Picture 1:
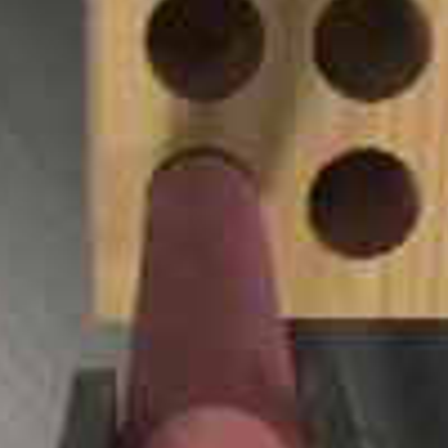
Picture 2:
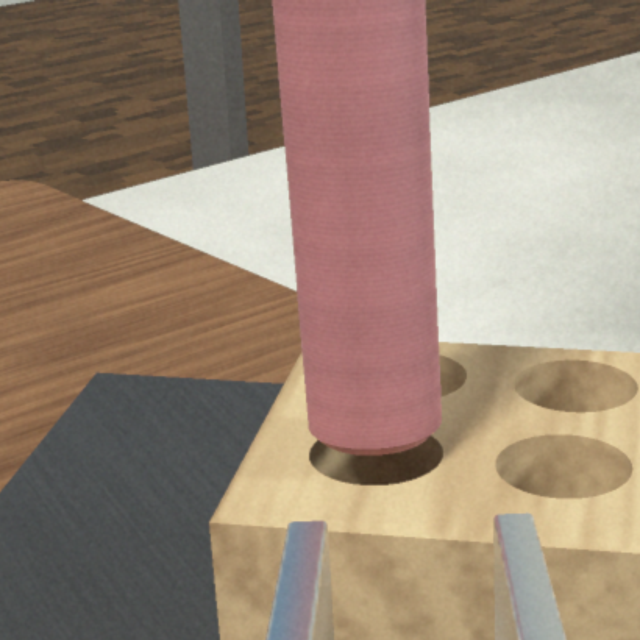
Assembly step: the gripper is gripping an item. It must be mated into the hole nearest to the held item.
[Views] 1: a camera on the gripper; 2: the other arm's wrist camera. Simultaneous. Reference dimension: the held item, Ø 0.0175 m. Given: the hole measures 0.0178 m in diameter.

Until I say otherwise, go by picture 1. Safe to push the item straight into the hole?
No. Tilt the item's tail end 4° to the far side, pivoting on its tip. Then slide it straight in.
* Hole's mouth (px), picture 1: (202, 205)
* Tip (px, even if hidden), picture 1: (203, 209)
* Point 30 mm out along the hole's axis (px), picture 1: (214, 270)
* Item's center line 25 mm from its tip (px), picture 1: (205, 253)
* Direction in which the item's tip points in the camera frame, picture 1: [-0.02, -0.35, 0.94]
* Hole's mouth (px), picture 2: (376, 453)
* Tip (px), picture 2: (375, 433)
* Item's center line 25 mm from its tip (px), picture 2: (364, 245)
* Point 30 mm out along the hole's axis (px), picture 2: (370, 233)
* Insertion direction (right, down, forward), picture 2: [0.01, 0.85, 0.52]
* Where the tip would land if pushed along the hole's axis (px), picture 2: (376, 452)
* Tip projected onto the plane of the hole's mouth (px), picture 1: (202, 204)
